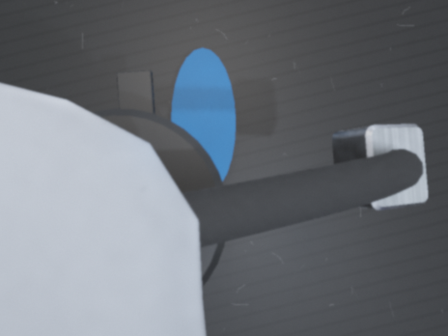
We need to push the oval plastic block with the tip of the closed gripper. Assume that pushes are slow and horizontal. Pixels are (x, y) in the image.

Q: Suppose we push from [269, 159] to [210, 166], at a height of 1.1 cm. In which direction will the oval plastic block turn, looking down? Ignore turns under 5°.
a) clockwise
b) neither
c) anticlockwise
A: a
